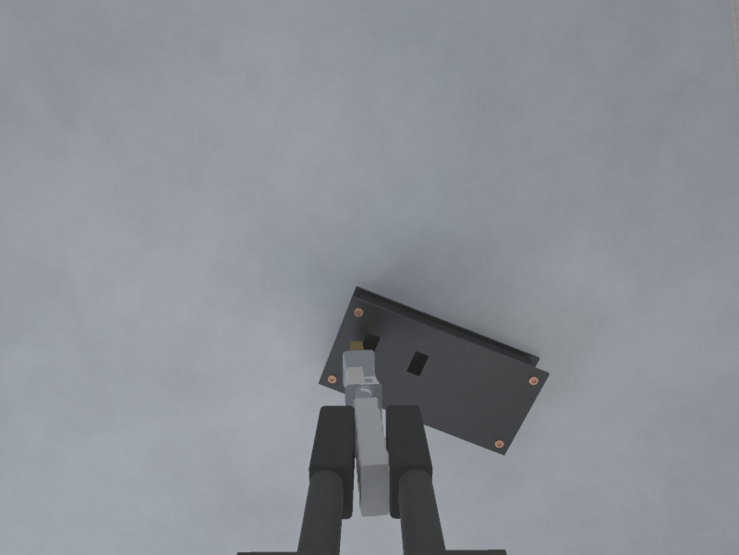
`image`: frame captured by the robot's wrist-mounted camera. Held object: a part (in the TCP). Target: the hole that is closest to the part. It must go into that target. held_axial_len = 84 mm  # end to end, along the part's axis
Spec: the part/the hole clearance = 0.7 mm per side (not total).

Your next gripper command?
Tilt the part's back end 10° left, pivoting on its tip. Twist it 21° clockwise, as seen from its back end. Shift the part 5 mm right and 1 mm away from the camera. Then push it straight in.
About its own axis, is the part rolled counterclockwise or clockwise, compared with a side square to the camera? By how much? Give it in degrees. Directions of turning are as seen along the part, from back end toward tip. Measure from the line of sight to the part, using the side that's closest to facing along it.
clockwise, 6°
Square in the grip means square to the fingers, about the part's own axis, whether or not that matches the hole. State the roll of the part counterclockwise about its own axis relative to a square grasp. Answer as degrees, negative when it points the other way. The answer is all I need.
0
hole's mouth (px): (369, 345)
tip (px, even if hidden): (356, 351)
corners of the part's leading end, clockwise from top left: (350, 341), (361, 341), (362, 360), (350, 361)
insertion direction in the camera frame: [0.09, -0.26, 0.96]
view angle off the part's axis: 26°
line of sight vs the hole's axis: 24°
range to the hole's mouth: 21.2 cm
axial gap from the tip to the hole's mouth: 11 mm
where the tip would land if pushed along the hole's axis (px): (359, 341)
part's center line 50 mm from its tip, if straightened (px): (339, 414)
